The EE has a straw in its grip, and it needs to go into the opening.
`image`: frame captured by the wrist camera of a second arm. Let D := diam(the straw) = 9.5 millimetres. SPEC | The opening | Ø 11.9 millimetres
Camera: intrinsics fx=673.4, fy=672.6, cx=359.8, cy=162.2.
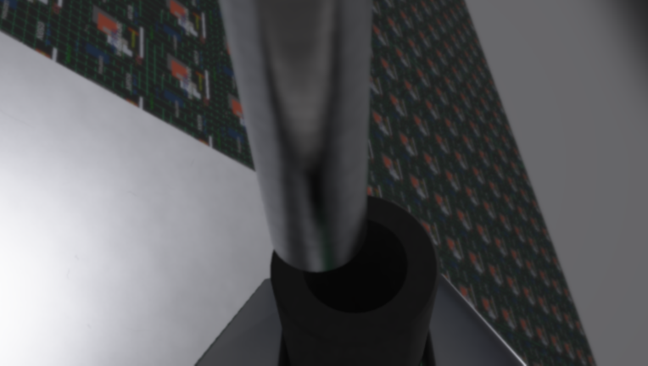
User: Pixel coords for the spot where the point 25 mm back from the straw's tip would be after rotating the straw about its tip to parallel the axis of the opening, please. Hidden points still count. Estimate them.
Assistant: (300, 40)

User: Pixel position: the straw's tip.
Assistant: (318, 227)

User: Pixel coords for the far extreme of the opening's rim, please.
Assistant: (352, 218)

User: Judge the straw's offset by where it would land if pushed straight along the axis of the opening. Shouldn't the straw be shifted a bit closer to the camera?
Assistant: No

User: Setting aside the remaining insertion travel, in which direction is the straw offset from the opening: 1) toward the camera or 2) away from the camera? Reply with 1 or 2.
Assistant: 1

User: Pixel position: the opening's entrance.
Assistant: (355, 263)

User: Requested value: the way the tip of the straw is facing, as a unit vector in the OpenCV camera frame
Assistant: [0.00, 0.58, 0.81]

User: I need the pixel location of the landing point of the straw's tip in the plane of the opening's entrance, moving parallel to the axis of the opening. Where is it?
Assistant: (322, 277)

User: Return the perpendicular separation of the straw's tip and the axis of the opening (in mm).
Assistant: 4.0 mm
